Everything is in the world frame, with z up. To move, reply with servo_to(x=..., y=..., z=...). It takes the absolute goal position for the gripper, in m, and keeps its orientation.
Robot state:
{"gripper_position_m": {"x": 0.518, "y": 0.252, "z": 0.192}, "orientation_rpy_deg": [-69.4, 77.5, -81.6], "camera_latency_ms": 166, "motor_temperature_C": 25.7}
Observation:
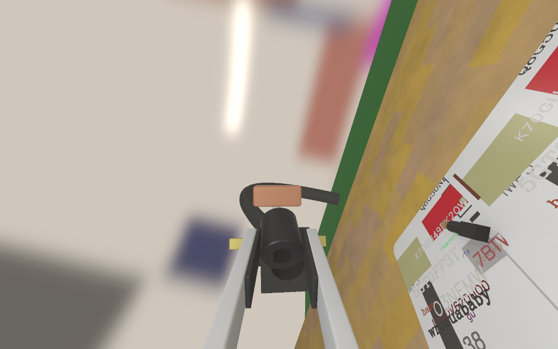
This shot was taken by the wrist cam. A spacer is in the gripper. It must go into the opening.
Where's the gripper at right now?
{"x": 0.518, "y": 0.252, "z": 0.192}
